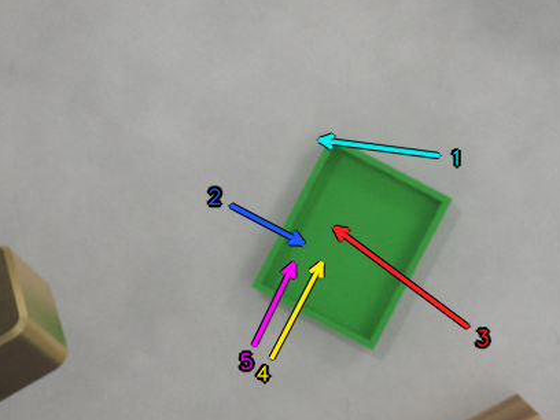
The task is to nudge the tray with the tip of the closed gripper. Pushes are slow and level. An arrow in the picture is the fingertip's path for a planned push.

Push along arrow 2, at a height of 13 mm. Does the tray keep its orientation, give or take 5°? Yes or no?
No
